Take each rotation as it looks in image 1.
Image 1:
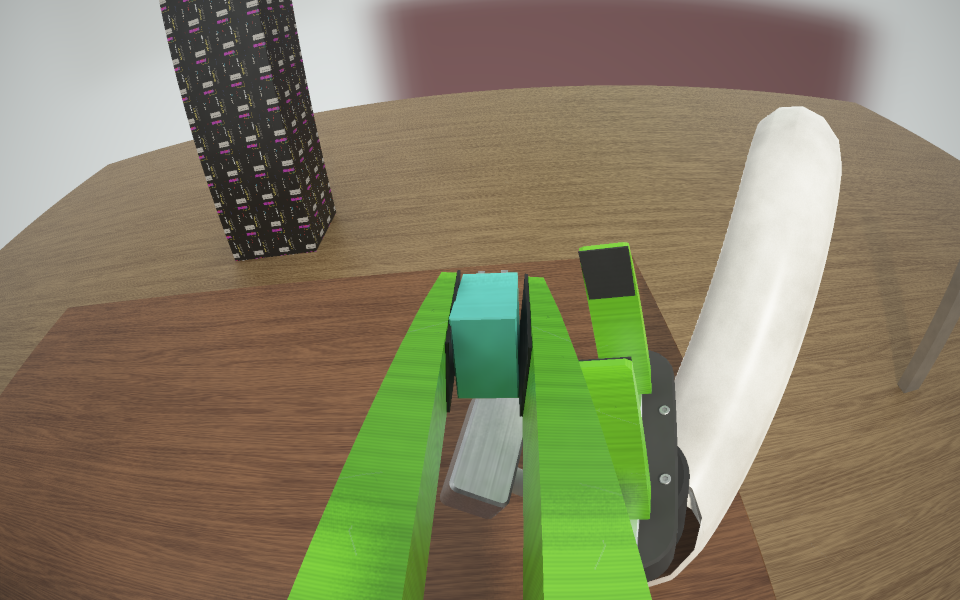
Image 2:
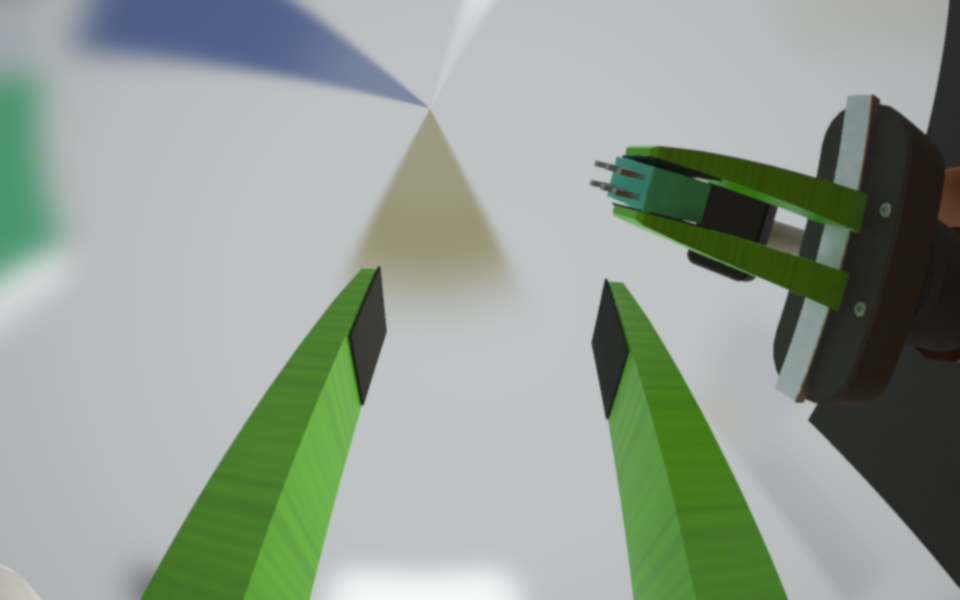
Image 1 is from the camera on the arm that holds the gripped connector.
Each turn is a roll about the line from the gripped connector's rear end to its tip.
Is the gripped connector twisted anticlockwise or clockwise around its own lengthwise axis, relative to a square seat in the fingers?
anticlockwise

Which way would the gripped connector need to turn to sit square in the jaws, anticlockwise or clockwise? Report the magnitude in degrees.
clockwise, 6.1°
